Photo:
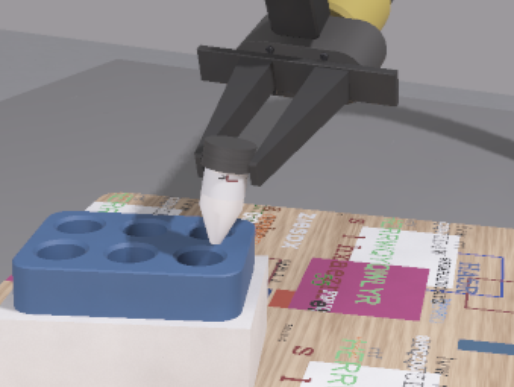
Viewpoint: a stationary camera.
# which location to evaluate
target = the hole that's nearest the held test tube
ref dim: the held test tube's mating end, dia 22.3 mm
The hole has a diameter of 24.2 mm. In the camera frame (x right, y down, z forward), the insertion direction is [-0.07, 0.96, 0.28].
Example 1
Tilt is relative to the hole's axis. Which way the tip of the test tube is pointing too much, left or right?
It points too much to the left.
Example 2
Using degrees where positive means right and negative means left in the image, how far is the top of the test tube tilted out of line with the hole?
7.5°
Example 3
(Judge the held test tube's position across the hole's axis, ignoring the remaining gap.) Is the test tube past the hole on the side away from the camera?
No
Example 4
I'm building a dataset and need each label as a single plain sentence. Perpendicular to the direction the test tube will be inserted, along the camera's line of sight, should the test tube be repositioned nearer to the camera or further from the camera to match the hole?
It should be repositioned further from the camera.
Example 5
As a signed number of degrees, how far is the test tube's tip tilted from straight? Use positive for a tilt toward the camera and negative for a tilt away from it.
+3.6°
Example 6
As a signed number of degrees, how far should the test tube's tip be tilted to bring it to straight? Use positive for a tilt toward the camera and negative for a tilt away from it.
-3.6°
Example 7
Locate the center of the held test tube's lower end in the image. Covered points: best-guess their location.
[215, 242]
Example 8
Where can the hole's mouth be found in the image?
[200, 255]
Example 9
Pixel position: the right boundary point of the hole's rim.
[223, 255]
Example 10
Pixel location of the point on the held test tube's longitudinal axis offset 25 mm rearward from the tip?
[222, 197]
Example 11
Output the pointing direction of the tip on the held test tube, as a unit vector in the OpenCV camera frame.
[-0.19, 0.96, 0.19]
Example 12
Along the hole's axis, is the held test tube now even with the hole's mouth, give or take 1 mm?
No
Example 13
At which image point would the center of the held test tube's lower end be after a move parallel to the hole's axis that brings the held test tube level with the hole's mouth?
[215, 258]
